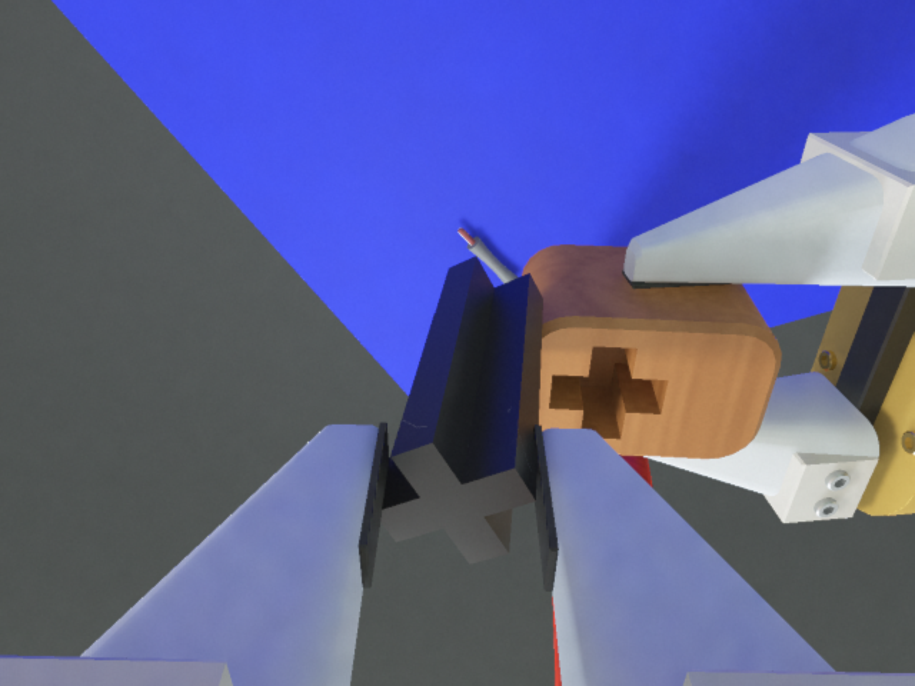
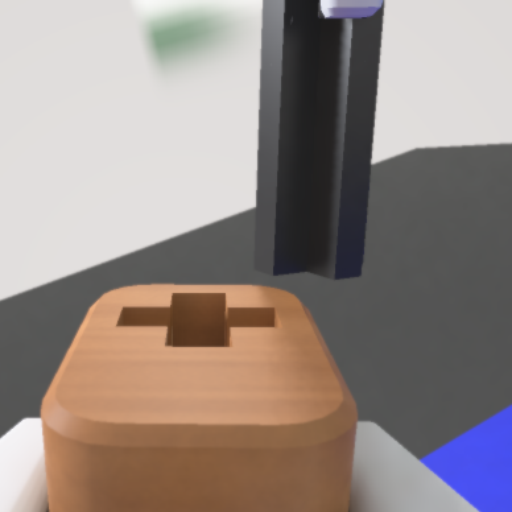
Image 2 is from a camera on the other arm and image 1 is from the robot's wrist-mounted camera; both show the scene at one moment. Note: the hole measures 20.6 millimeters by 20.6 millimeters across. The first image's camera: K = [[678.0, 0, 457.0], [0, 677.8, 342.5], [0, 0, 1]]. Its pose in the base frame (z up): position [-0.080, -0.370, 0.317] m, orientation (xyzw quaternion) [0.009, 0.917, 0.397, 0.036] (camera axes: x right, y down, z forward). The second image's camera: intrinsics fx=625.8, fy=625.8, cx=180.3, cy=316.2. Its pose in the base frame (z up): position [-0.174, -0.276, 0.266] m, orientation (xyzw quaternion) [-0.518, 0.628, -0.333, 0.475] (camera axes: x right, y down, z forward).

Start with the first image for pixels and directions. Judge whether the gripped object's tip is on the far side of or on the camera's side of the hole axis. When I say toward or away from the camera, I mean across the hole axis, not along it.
camera's side
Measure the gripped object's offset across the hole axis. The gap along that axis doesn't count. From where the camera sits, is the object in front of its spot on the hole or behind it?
in front
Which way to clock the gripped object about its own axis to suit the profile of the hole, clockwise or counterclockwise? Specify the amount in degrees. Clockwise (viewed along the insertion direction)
clockwise, 29°
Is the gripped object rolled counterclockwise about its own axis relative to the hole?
yes
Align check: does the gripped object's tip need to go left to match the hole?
no
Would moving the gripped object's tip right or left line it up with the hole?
right
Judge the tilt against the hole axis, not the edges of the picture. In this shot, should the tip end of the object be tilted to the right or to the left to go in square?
It should be tilted to the left.
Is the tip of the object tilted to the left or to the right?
The tip is tilted to the right.
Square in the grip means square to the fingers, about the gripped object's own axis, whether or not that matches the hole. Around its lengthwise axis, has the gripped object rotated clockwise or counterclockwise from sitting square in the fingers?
counterclockwise
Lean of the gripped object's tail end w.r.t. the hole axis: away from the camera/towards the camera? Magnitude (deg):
towards, 1°
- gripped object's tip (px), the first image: (487, 305)
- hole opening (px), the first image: (607, 394)
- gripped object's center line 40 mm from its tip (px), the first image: (459, 468)
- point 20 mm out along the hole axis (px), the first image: (622, 471)
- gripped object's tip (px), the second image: (309, 267)
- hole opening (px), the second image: (198, 316)
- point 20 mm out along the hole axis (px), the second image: (199, 157)
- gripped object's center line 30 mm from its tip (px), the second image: (320, 68)
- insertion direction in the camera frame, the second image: [0.00, 0.94, 0.33]
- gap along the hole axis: 1 mm
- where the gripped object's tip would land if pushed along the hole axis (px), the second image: (309, 271)
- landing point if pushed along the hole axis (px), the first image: (487, 303)
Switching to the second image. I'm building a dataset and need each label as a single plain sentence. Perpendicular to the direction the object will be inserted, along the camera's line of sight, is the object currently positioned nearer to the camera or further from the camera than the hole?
It is positioned further from the camera.
